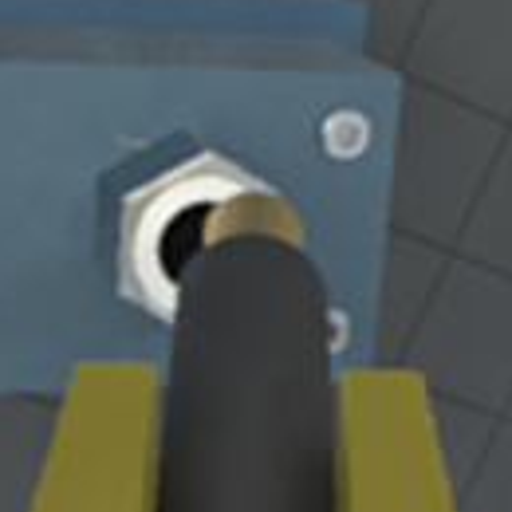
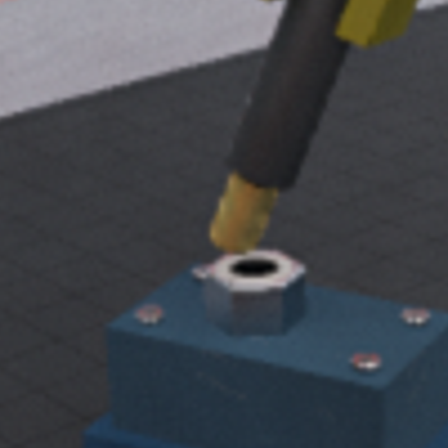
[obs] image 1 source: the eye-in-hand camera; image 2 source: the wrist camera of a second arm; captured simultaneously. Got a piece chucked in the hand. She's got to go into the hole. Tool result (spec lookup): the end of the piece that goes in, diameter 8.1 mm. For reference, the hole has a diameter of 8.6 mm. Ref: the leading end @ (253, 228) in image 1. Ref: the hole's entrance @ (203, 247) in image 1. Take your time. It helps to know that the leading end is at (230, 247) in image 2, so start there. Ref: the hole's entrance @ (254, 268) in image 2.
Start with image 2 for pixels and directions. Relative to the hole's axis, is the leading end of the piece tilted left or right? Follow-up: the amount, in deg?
left, 21.0°
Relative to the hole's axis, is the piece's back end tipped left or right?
right
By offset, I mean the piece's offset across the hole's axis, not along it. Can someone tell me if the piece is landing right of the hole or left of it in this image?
It's landing left of it.
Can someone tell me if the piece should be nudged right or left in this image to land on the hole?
It should be nudged right.
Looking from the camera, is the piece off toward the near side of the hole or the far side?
Near side
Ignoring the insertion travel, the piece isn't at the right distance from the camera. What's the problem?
It's too close to the camera.
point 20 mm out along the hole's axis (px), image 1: (279, 315)
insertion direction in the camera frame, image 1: [-0.38, -0.34, 0.86]
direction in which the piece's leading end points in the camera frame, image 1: [-0.05, -0.49, 0.87]
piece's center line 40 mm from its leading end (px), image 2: (317, 26)
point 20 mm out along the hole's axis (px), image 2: (252, 154)
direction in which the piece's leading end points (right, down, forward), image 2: [-0.35, 0.81, 0.47]
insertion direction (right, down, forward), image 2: [0.00, 0.86, 0.51]
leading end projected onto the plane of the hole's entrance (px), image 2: (231, 271)
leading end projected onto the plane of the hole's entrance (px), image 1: (238, 215)
